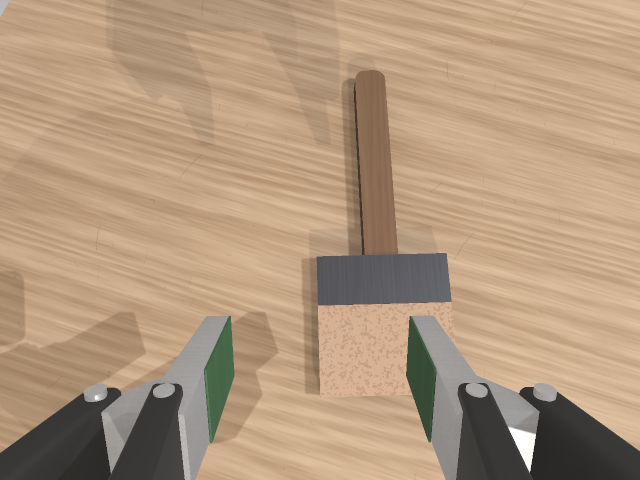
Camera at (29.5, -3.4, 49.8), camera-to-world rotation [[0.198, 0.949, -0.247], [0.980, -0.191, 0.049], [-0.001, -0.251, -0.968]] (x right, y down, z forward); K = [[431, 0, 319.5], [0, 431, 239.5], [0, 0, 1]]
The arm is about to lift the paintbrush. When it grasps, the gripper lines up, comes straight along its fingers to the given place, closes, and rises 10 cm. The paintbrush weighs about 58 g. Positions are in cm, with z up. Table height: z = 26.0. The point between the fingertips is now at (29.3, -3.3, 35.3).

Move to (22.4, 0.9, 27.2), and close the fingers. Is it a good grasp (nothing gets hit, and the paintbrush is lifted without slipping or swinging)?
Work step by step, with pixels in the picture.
Open fingertips: (320, 207) and (423, 207)
Their height above the table: 1.2 cm
Way in: clear.
The fingers overlap it by 0.7 cm from their tips.
Width at the pads: 1.8 cm
Once gripped, the pads press on it head-on.
Weight: about 58 g
Center of mass: (380, 265)
The pads can hold that.
Answer: Yes

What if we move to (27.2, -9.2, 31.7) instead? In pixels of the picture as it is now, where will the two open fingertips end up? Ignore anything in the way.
(101, 324) and (240, 324)

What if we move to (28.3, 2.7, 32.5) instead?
(392, 290) and (534, 290)

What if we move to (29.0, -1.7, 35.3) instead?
(281, 327) and (454, 326)

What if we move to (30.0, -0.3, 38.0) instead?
(328, 348) and (544, 347)
